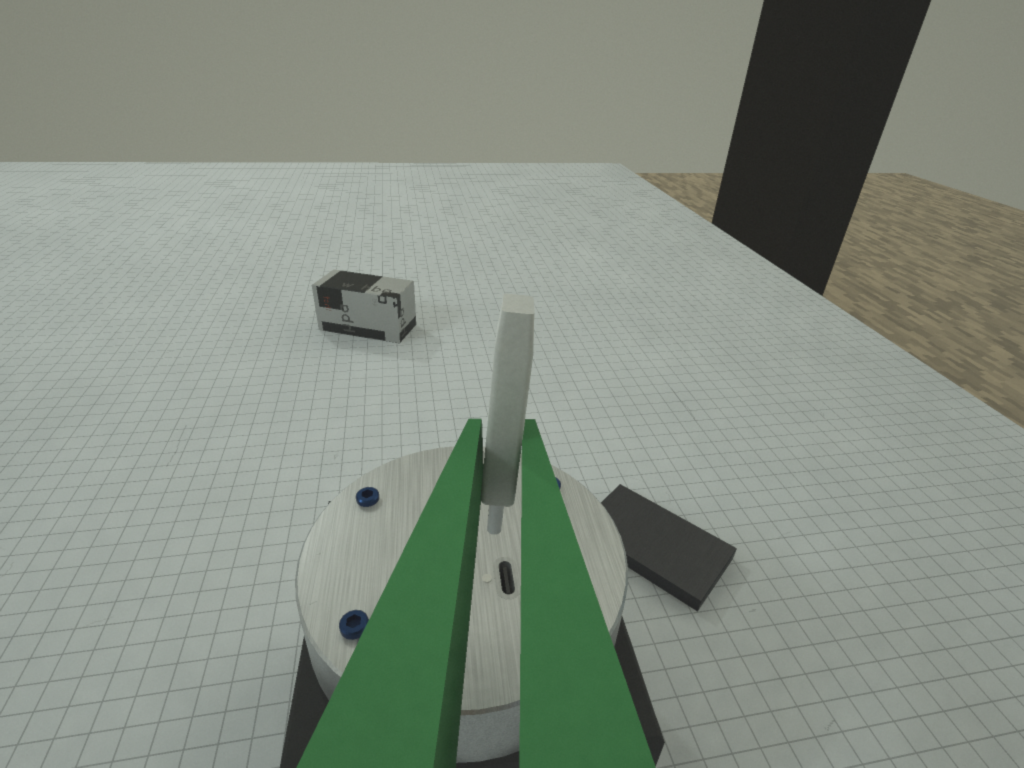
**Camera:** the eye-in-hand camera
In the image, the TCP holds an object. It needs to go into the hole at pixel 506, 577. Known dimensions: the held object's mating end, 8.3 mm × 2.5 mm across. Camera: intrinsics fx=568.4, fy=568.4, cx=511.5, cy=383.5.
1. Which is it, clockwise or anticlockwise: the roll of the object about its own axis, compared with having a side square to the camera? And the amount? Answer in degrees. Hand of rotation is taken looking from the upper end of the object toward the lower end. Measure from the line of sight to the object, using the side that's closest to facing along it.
Anticlockwise, 2 degrees
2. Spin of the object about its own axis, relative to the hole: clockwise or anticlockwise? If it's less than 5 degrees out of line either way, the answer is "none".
Clockwise
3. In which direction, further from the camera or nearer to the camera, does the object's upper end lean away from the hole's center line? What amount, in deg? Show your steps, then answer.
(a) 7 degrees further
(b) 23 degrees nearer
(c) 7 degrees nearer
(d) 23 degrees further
If it were straight, the object would be seen about 43° from end-on
It's seen about 50° from end-on
Its upper end leans 50 - 43 = 7° further from the camera, so its lower end points nearer to the camera
So: a
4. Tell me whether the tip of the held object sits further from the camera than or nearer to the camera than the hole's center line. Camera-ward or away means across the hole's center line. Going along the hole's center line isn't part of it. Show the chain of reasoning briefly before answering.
Lower end at (494, 519), hole at (506, 577)
Gap along the axis ≈ 24.2 mm
Pushed straight in, it lands at (491, 604)
Its miss has a component of 27.9 px nearer to the camera
Scale that way ≈ 4.11 px/mm
Offset = 27.9 / 4.11 = 6.8 mm
So: Nearer
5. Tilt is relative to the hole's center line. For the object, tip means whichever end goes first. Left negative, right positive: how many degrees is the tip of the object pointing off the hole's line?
-3°
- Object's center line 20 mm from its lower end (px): (505, 423)
